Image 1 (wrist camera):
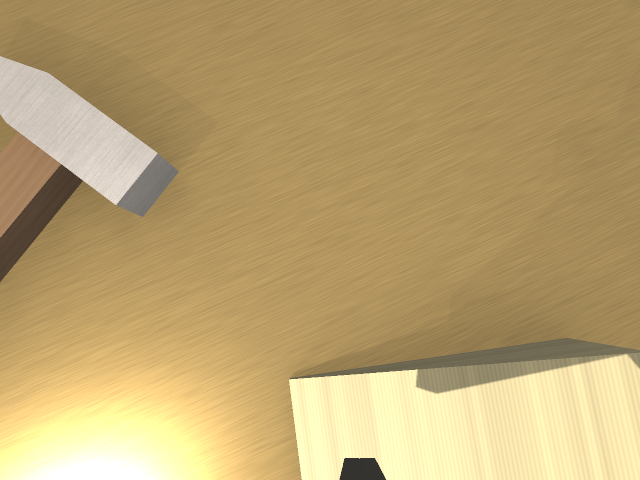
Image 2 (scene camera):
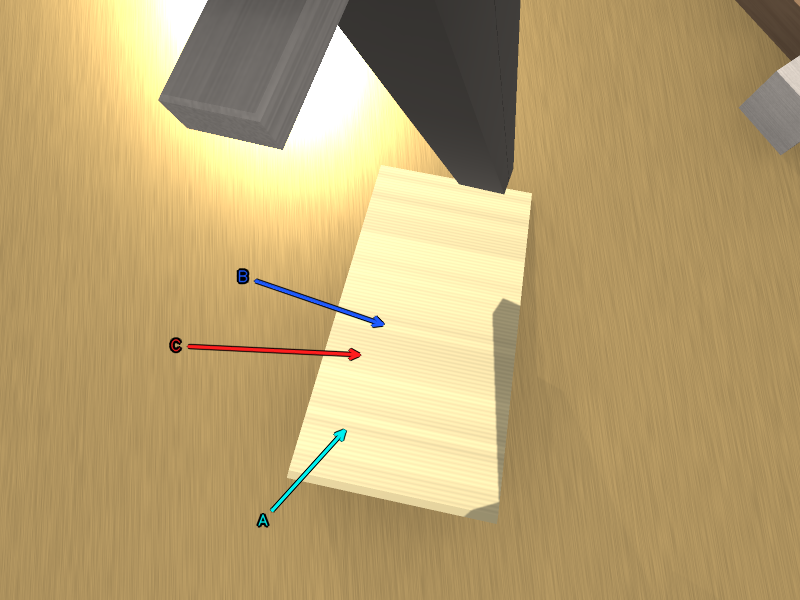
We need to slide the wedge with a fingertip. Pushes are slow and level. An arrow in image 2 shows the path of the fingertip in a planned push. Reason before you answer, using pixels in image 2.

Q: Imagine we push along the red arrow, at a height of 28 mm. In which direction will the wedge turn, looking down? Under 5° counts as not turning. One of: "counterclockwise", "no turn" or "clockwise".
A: Center of mass: (418, 365)
Path: (189, 346) to (358, 354)
Looking along the push, its line passes 1 mm left of the center of mass.
That leaves almost no lever to turn it.
Answer: no turn
